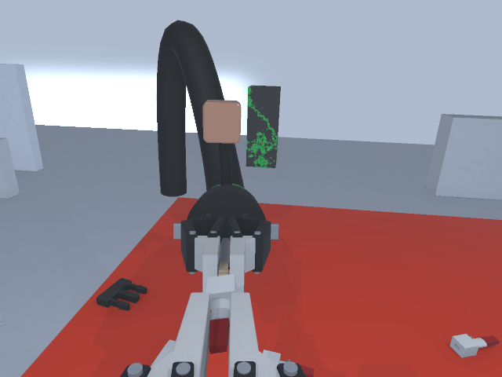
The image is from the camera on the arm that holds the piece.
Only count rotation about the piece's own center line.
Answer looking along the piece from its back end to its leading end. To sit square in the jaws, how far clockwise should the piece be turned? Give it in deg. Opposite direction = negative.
9
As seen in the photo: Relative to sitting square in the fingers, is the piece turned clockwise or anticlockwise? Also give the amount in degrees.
anticlockwise, 9°
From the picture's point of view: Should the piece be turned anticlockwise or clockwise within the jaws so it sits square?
clockwise
